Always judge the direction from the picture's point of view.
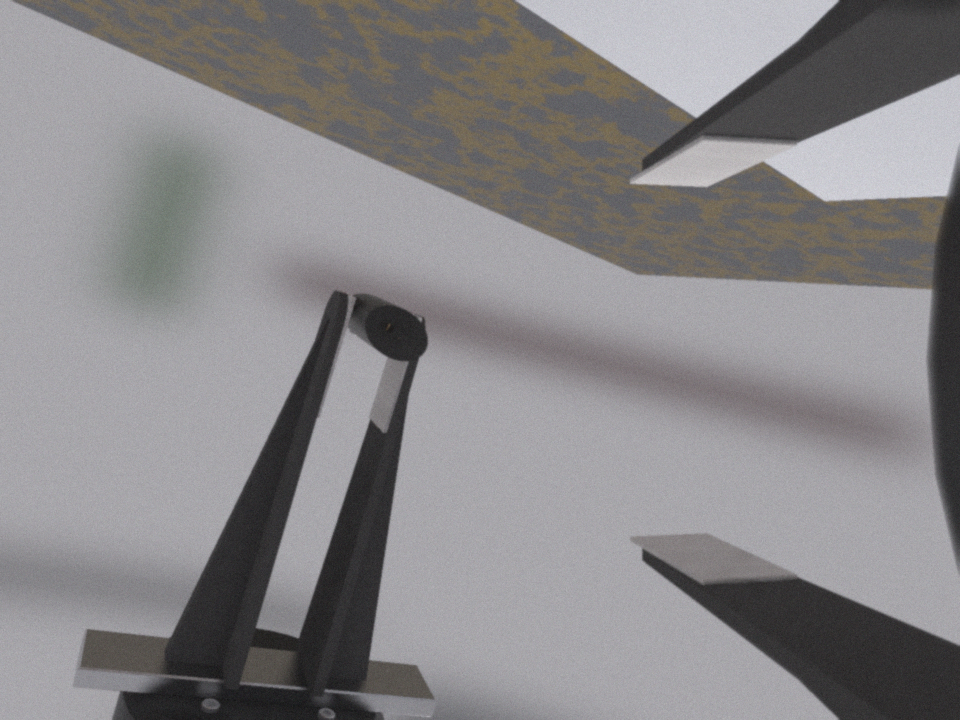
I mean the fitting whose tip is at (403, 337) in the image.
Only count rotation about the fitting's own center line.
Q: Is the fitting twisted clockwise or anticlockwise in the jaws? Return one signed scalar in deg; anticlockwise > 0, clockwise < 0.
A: -16

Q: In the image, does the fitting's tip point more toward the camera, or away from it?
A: Toward

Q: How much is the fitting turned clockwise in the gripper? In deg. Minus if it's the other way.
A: 16
